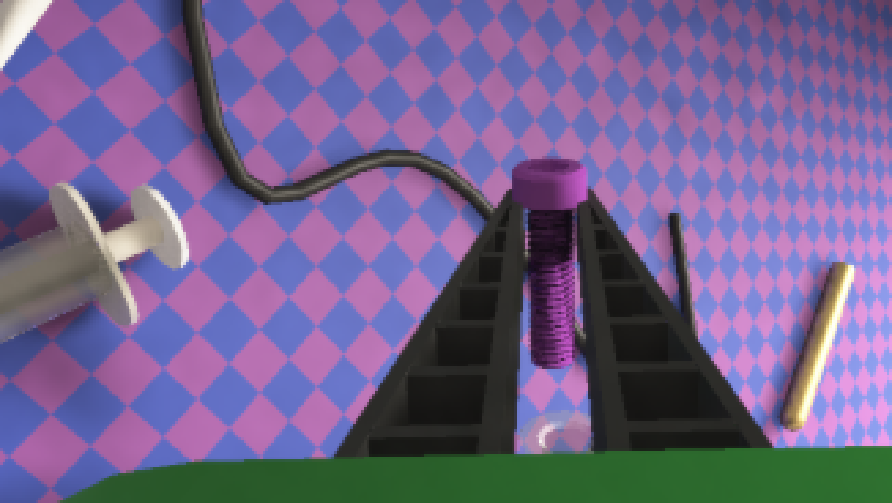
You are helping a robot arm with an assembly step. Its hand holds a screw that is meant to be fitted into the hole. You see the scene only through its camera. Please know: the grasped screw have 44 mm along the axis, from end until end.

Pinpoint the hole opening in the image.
(568, 437)
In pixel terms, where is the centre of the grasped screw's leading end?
(552, 359)
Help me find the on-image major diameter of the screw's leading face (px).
44 px
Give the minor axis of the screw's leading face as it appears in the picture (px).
20 px
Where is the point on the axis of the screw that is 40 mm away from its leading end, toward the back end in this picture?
(549, 185)
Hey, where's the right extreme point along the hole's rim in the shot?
(593, 438)
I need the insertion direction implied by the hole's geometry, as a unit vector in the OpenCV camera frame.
[-0.05, 0.93, 0.36]
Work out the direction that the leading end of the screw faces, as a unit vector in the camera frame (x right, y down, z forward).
[0.01, 0.94, 0.33]
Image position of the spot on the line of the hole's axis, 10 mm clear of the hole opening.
(570, 396)
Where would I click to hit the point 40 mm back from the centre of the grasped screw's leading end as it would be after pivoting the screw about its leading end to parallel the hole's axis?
(561, 187)
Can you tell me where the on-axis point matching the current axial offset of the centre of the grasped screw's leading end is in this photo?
(570, 391)
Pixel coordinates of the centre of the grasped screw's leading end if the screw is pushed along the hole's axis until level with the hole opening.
(550, 403)
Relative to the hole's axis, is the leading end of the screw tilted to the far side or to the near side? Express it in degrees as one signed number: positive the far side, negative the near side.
-2
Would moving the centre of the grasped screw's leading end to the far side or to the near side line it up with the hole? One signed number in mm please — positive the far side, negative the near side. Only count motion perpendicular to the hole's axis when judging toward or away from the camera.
-12.9
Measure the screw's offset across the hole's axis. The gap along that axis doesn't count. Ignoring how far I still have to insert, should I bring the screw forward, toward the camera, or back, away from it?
I should bring it forward.
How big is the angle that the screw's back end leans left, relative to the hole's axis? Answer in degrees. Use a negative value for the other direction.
3
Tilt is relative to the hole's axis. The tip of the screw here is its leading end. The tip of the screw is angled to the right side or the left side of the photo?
It is angled to the right side.
